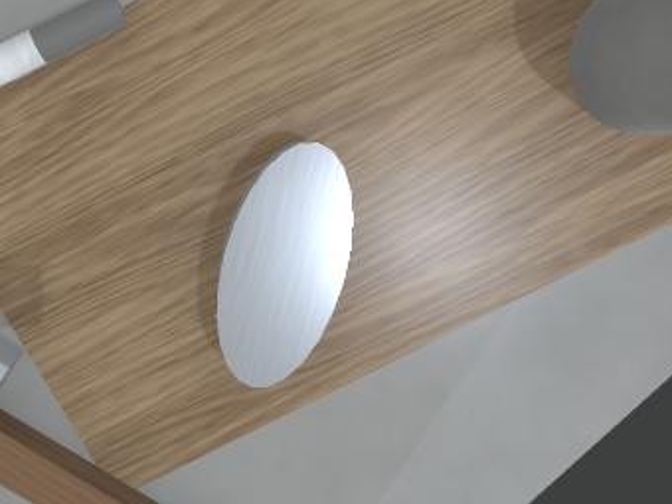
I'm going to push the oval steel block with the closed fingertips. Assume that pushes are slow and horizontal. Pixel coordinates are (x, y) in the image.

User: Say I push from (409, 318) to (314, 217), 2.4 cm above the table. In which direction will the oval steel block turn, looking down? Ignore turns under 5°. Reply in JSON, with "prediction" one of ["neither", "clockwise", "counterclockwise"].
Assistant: {"prediction": "counterclockwise"}
